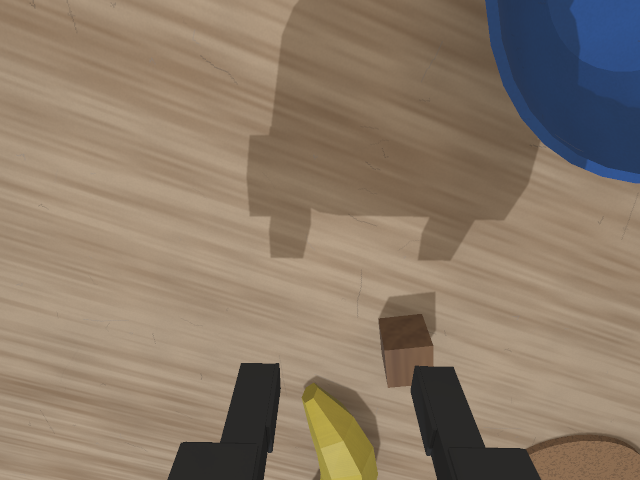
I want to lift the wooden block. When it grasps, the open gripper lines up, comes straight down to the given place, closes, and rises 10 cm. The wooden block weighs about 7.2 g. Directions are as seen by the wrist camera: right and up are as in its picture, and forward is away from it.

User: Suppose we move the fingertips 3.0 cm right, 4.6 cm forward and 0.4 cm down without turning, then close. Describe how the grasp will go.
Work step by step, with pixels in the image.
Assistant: Open fingertips: [349, 350] and [449, 352]
Their height above the table: 0.9 cm
Way in: clear.
The fingers overlap it by 1.4 cm from their tips.
Width at the pads: 2.2 cm
Once gripped, the pads press on it head-on.
Weight: about 7.2 g
Center of mass: [405, 350], 0.4 cm horizontally from the middle of where it's gripped
The pads can hold that.
Answer: It's held firmly, and lifts cleanly.

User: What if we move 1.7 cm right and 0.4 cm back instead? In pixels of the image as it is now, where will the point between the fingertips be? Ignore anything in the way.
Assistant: [393, 380]

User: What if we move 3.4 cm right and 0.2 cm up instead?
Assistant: [435, 371]

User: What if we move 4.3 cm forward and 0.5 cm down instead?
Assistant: [340, 355]

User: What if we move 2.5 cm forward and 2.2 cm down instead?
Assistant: [342, 405]
